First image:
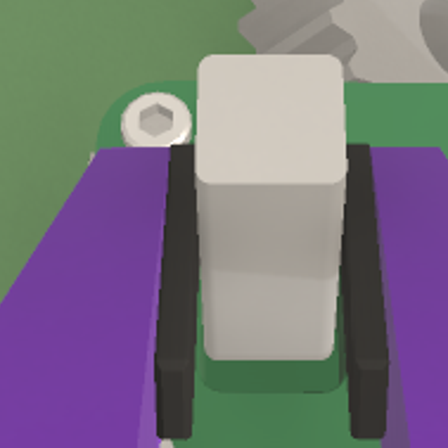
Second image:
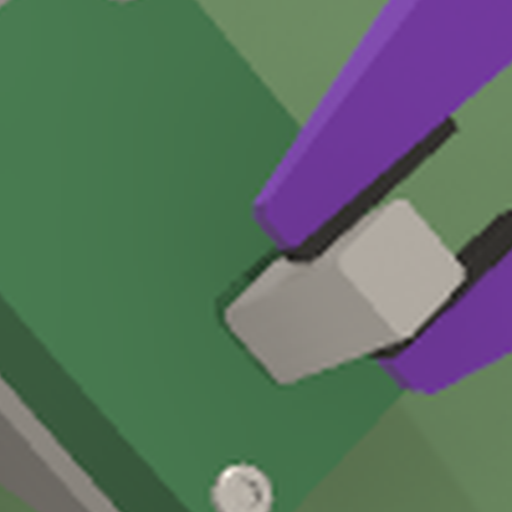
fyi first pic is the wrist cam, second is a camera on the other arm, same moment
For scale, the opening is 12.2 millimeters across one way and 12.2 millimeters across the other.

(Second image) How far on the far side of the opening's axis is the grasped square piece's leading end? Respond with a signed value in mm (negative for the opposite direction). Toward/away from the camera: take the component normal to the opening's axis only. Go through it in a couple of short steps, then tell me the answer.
The second image: tip at (282, 321), opening at (279, 316)
The first image: tip at (268, 298), opening at (272, 318)
Let g be the gap along the axis, d the offset away from the second image's camera, and s the offset downward in the second image
s ≈ 0.6 mm
In the second image it looks 0.1 mm out along the axis: 0.46 g + 0.89 d = 0.1
In the first image it looks 1.6 mm out along the axis: 0.43 g - 0.86 d + 0.28 s = 1.6
Solving: g = 1.7 mm, d = -0.8 mm
=> -0.8
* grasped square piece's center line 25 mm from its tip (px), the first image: (270, 139)
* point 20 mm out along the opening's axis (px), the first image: (274, 198)
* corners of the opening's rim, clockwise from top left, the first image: (203, 250), (342, 252), (346, 390), (198, 389)
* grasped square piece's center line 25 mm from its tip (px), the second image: (388, 274)
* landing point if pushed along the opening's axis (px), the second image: (276, 324)
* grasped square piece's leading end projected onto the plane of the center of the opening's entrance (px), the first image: (268, 307)
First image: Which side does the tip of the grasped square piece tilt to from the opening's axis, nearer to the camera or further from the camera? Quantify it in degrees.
0°
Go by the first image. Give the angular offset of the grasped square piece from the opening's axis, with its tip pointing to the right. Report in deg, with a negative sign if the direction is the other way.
0
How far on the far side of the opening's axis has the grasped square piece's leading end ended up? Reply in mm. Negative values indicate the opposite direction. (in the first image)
0.9
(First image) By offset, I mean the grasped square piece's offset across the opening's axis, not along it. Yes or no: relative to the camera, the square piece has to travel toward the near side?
Yes
